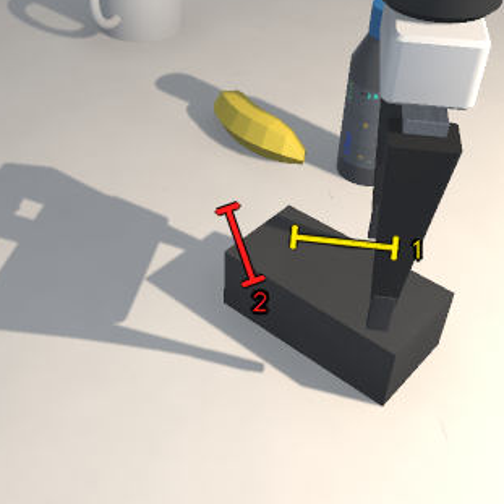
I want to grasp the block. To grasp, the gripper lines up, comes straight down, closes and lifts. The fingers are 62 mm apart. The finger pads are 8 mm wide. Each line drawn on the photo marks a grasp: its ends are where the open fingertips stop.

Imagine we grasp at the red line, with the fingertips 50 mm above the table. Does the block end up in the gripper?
No.
